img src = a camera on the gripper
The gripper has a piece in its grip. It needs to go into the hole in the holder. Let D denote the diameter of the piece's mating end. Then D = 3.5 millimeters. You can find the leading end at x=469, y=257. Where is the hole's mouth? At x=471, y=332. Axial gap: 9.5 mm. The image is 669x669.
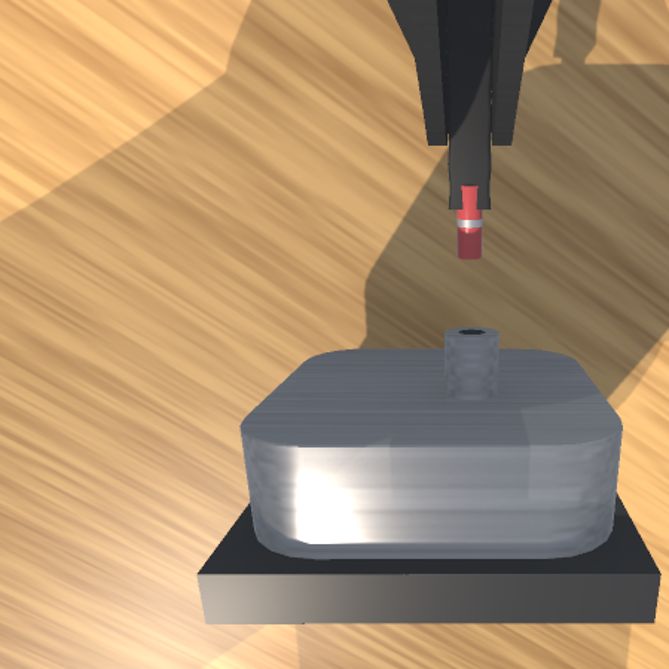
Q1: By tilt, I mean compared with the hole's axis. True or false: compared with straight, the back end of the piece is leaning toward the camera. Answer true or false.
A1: true

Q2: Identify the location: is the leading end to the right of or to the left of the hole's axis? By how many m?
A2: 0.0004 m left

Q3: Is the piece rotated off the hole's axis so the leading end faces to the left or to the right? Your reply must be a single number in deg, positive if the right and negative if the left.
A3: 0

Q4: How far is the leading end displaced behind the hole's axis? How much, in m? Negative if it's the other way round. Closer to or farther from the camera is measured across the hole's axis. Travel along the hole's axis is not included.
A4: 0.0069
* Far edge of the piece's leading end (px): x=469, y=255
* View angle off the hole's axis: 79°
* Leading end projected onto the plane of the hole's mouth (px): x=469, y=323
